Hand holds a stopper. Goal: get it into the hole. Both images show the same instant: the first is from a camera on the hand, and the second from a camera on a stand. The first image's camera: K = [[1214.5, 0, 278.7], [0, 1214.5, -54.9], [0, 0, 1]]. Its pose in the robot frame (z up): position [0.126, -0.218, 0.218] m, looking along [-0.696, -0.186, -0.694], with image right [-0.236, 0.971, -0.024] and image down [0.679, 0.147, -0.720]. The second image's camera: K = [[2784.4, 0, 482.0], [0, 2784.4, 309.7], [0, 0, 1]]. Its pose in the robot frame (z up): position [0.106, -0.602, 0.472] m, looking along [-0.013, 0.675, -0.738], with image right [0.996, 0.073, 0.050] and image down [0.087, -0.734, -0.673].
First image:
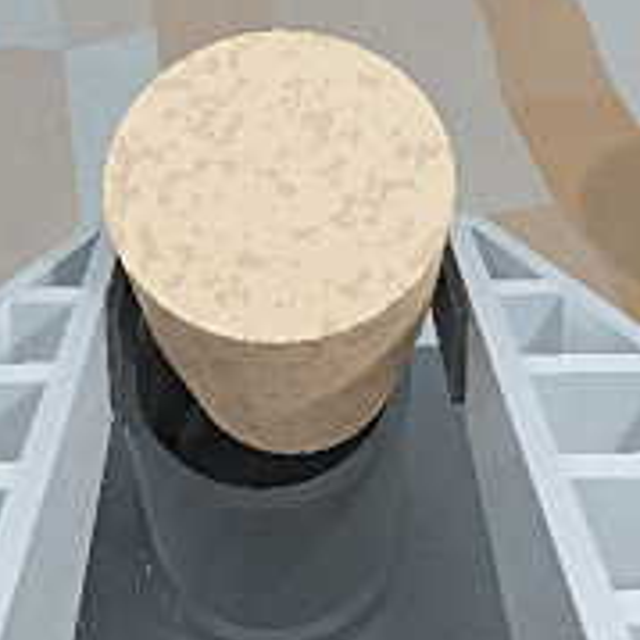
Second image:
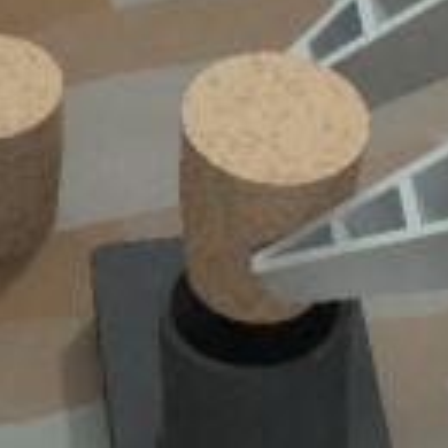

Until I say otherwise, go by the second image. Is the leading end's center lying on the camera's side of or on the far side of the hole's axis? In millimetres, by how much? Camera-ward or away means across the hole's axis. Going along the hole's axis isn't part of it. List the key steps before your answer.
The second image: leading end at (256, 271), hole at (255, 303)
The first image: leading end at (292, 342), hole at (263, 357)
Let g be the gap along the axis, d the offset away from the second image's camera, and s the offset to the right in the second image
s ≈ 0.3 mm
In the second image it looks 6.2 mm out along the axis: 0.68 g + 0.74 d = 6.2
In the first image it looks 3.8 mm across the axis (right is positive): 0.98 d - 0.17 s = 3.8
Solving: g = 4.8 mm, d = 3.9 mm
Final answer: Far side, 3.9 mm
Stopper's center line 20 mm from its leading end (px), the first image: (286, 270)
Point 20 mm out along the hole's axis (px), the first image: (257, 273)
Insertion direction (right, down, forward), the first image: [0.02, 0.72, 0.69]
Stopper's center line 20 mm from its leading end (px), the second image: (265, 199)
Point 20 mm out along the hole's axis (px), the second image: (253, 231)
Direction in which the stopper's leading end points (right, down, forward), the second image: [-0.15, 0.67, 0.73]
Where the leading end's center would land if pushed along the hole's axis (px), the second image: (256, 288)
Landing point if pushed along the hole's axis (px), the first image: (293, 362)

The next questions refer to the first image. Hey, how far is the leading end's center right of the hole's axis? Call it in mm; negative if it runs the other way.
3.8

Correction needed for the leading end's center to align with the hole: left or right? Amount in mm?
Left, 3.8 mm

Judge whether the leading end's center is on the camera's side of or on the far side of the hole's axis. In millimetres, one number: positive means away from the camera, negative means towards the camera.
-0.9
